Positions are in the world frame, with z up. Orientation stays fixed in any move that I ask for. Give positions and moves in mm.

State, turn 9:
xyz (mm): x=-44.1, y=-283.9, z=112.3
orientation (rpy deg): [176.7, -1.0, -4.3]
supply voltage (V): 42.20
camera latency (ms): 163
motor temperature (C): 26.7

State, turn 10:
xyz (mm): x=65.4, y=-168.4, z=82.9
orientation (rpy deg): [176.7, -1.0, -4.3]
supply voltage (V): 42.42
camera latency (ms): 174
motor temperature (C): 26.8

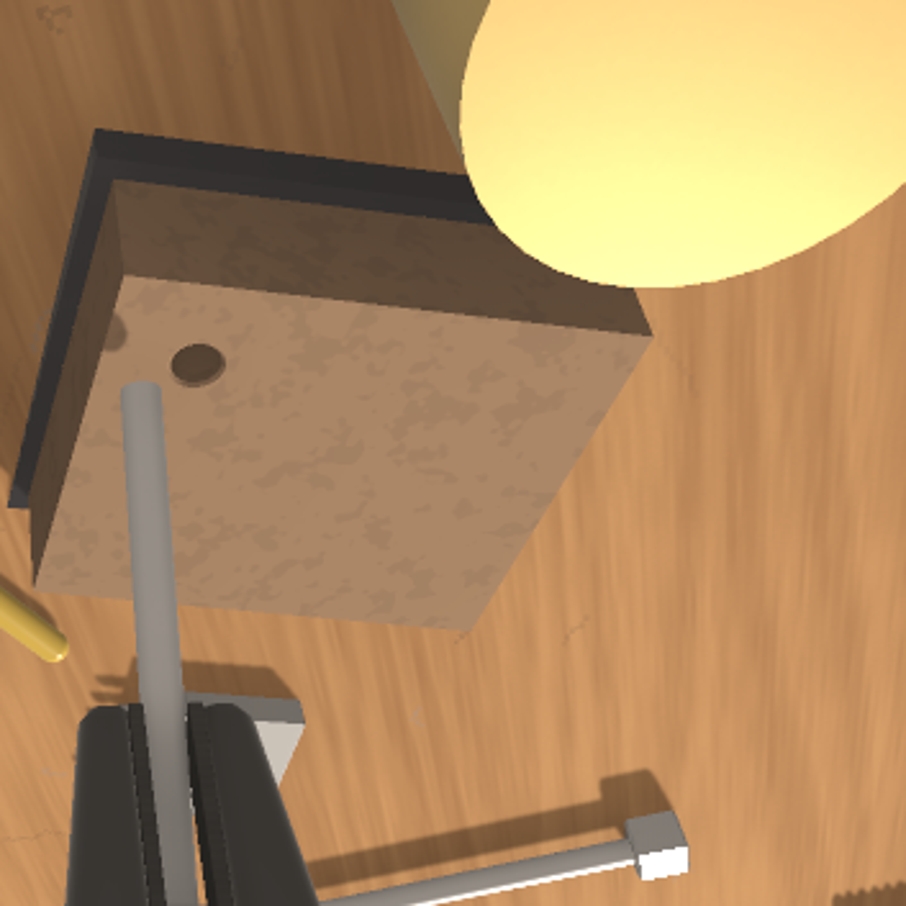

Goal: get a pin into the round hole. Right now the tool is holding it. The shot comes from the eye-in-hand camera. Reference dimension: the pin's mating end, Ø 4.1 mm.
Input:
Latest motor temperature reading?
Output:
26.8 C
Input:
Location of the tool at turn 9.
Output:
x=-44.1, y=-283.9, z=112.3
